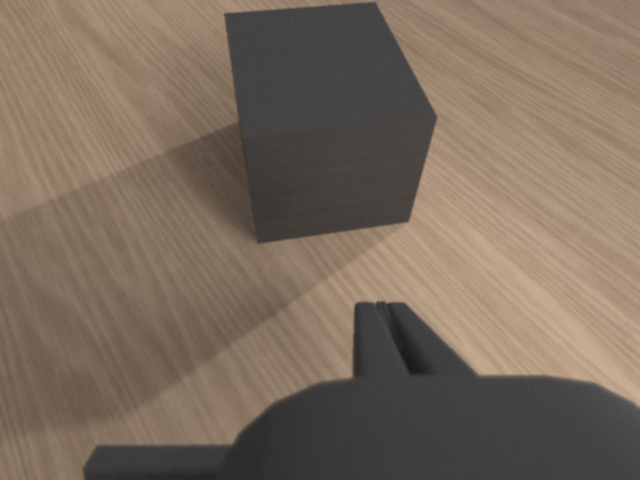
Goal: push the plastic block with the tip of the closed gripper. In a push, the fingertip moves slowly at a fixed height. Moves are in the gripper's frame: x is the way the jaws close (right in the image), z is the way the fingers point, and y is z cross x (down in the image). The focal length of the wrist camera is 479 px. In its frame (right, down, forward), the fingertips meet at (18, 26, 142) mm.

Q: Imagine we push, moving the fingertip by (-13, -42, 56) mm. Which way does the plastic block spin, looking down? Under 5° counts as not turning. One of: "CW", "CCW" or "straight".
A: straight

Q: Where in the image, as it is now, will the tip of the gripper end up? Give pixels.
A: (329, 161)
